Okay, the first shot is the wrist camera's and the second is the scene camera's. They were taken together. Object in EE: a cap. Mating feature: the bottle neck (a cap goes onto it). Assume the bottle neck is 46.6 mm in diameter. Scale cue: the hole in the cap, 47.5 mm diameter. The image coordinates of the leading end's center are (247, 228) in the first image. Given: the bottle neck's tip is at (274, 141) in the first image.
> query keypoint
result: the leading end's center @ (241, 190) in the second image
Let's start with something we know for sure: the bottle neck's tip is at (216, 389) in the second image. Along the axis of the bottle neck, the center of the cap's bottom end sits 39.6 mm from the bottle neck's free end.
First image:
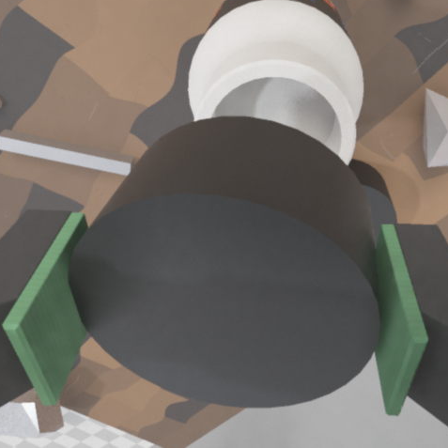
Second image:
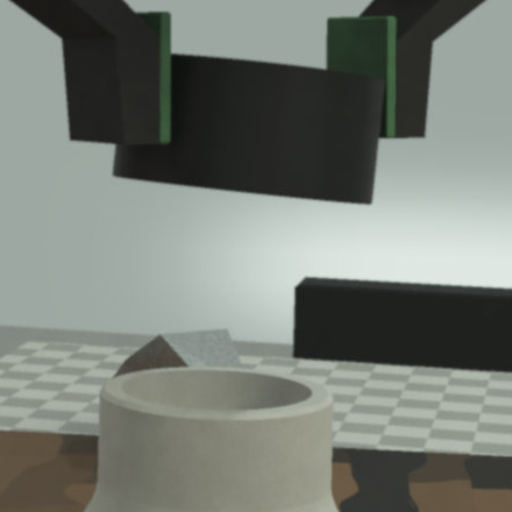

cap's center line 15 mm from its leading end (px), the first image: (233, 279)
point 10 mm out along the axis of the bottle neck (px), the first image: (274, 159)
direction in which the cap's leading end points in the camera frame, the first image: [0.12, -0.57, 0.81]
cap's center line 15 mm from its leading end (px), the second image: (249, 115)
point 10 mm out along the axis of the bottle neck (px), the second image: (217, 339)
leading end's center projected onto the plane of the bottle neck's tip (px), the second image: (236, 386)
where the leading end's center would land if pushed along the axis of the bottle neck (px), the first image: (256, 141)
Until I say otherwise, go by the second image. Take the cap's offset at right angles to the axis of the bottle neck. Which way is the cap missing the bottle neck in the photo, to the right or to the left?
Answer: It's missing it to the right.
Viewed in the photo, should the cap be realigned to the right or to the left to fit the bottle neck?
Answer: Left
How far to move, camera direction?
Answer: 3 mm toward the camera.
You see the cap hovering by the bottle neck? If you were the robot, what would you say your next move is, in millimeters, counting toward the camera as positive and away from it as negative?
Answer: +3 mm
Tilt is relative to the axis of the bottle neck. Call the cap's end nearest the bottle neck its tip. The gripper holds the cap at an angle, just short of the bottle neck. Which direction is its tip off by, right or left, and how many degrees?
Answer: Left, 4.7 degrees
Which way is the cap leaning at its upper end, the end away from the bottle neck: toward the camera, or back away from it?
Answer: Back away from it
